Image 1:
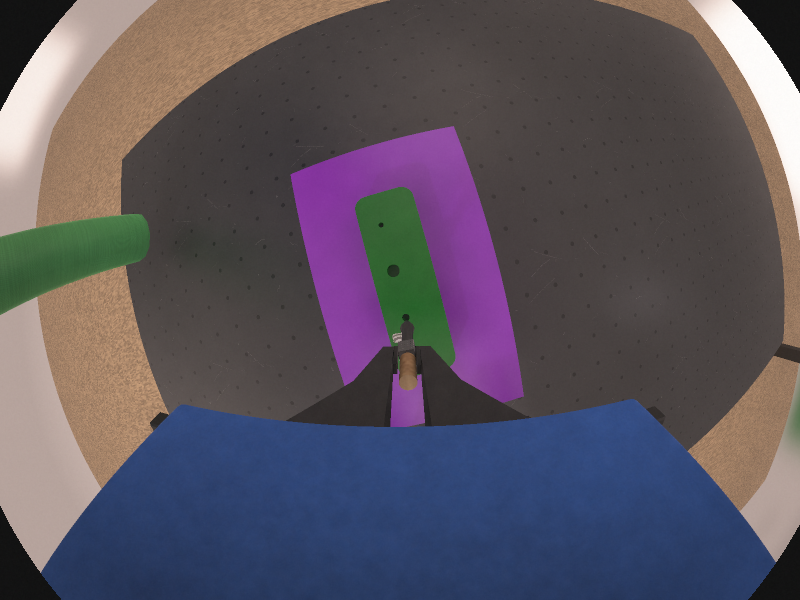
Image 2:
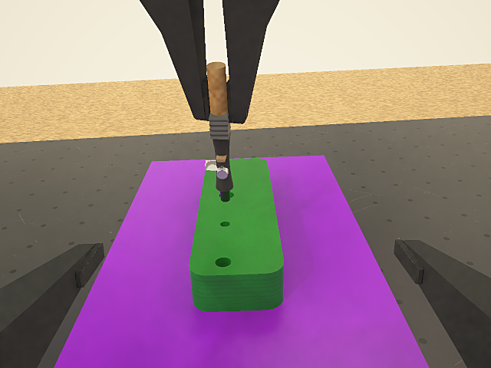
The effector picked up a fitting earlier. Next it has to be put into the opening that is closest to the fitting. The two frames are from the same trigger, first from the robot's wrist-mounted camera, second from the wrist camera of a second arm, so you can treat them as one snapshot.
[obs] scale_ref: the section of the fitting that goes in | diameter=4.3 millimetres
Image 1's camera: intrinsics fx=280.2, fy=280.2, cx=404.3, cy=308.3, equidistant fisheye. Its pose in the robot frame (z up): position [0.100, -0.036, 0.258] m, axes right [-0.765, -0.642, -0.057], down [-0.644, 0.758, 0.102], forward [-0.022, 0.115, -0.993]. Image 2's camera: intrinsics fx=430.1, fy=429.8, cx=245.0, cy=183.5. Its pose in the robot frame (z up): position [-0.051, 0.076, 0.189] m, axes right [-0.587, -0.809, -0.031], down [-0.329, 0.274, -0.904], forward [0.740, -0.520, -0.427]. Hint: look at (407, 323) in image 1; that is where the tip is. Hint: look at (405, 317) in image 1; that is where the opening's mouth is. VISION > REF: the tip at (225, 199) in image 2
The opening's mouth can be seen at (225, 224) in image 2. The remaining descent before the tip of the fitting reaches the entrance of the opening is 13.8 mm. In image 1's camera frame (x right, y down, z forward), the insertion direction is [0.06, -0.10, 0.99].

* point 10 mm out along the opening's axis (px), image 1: (404, 319)
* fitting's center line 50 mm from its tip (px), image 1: (407, 368)
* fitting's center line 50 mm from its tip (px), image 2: (218, 92)
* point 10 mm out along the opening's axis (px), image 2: (223, 204)
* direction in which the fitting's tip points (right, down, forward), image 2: [0.03, 0.80, 0.61]
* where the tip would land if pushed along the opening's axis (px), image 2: (227, 226)
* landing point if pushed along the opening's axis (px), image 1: (408, 320)

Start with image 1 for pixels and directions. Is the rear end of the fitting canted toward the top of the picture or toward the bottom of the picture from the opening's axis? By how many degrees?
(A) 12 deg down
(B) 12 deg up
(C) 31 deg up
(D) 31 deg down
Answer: A

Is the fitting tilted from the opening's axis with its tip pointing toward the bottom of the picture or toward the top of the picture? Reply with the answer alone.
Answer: up

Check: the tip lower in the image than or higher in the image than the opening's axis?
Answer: lower

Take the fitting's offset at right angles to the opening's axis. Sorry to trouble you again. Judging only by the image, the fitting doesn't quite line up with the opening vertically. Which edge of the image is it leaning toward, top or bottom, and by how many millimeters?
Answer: Bottom, 1.7 mm

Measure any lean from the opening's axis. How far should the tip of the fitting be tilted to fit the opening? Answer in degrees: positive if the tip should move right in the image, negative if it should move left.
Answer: +3°
